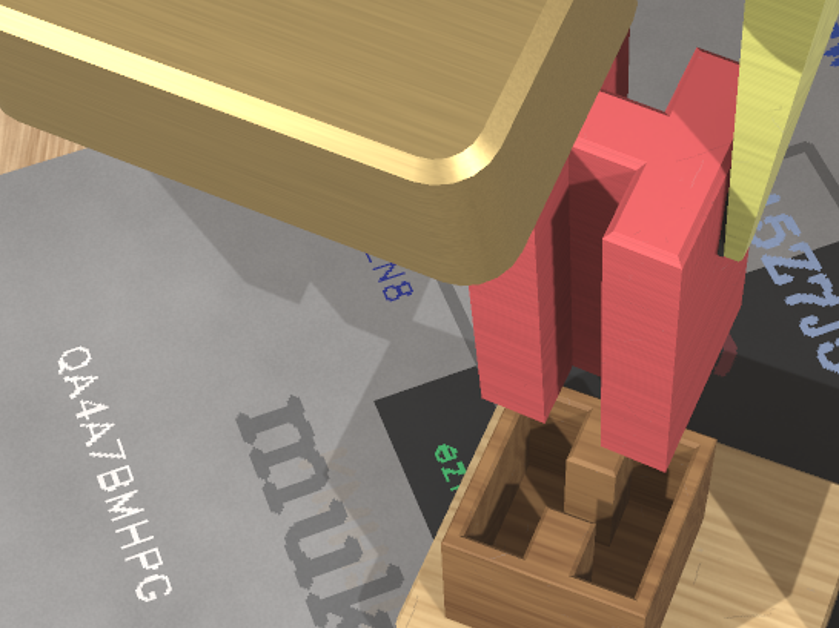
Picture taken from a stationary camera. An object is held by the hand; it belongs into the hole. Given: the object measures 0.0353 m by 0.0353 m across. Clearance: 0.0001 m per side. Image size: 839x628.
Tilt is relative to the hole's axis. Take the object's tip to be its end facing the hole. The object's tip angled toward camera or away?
away
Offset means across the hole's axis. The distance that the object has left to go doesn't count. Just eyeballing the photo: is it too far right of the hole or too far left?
It's too far right.
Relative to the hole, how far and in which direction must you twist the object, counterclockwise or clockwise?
Twist it 3° counterclockwise.
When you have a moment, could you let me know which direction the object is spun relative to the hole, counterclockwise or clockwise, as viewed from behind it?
Clockwise
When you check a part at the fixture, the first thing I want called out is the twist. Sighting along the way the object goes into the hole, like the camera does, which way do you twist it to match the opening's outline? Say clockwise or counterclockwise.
counterclockwise
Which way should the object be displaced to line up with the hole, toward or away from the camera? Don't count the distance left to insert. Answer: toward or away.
toward
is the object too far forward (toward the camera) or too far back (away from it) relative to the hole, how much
too far back, 2 mm
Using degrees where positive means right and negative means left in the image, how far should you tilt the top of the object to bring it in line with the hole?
2°
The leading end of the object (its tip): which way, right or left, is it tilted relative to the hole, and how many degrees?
Right, 2°
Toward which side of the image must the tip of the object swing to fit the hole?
Left
